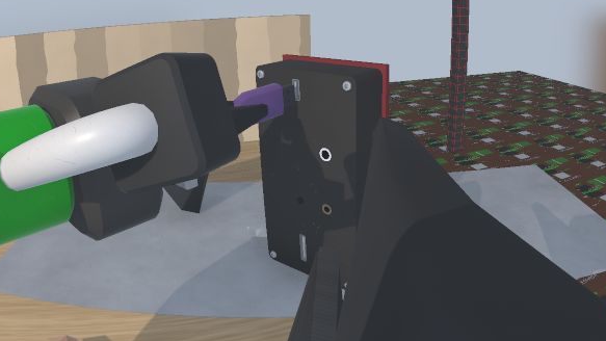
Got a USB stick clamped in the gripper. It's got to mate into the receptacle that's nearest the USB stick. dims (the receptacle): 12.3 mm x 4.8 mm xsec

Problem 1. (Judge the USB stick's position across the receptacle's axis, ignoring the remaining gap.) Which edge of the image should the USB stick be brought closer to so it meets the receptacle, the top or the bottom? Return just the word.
top

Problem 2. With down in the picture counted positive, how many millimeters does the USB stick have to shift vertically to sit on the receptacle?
-1.8 mm

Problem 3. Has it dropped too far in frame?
Yes

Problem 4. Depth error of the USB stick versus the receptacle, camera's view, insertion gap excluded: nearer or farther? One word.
farther

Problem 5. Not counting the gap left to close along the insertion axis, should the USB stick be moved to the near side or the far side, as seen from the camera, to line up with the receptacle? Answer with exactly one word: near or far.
near

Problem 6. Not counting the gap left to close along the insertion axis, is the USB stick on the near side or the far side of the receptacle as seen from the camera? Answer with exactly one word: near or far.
far

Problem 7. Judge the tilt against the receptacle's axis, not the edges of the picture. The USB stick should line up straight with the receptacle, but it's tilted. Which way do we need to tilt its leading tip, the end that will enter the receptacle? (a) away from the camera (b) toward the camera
a

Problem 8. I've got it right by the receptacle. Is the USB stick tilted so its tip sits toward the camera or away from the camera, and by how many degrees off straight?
Tip toward the camera, 6°

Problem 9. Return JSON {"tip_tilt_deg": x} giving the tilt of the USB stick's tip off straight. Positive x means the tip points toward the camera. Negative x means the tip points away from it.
{"tip_tilt_deg": 6}
